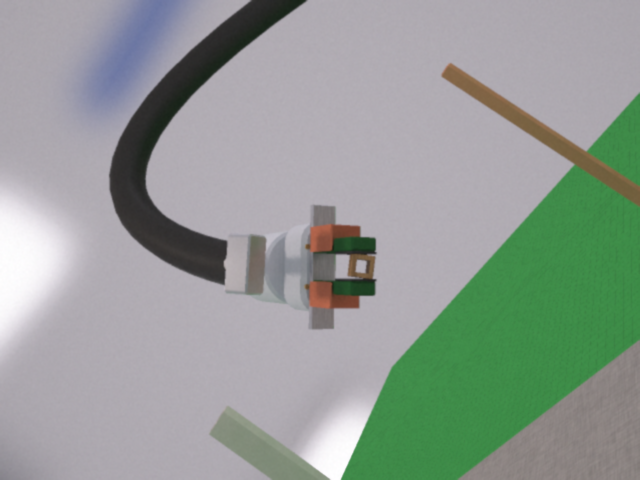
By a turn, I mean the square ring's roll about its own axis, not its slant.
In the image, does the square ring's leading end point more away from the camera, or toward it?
toward

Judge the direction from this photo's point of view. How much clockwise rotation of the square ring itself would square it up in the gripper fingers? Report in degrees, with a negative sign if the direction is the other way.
-6

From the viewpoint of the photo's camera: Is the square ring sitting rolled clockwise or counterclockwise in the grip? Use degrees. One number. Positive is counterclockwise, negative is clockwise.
-6

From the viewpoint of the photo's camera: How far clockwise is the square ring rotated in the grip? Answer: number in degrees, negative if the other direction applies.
6
